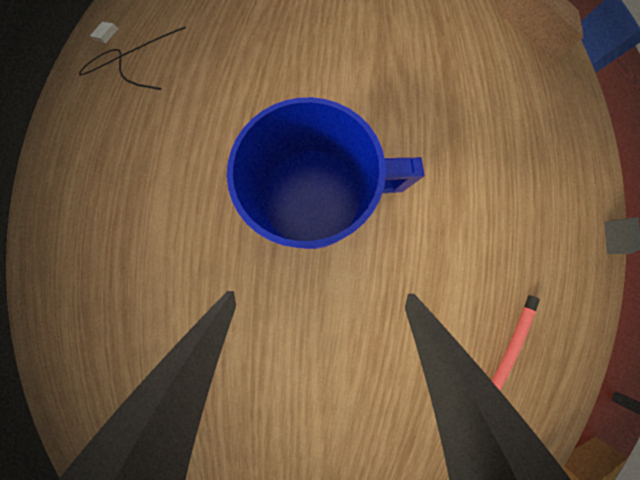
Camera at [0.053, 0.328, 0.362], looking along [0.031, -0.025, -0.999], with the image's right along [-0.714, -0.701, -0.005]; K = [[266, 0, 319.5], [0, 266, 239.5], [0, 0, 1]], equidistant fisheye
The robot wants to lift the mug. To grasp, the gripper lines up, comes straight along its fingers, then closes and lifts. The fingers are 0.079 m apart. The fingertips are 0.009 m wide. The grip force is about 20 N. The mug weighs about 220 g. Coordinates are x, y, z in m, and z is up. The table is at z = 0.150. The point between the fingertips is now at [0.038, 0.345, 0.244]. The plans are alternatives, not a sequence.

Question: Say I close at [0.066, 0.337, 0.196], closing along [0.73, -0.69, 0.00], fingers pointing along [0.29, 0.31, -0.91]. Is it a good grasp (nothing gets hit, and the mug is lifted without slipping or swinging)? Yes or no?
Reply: Yes

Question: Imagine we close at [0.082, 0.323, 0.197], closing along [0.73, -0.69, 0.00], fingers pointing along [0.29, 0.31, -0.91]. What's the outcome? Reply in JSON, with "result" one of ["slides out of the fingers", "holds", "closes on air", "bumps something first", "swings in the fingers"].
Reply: {"result": "holds"}

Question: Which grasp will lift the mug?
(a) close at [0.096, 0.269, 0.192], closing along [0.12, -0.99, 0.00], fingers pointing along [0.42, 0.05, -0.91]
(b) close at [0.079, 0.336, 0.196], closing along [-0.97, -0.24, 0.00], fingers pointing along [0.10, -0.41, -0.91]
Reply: (a)
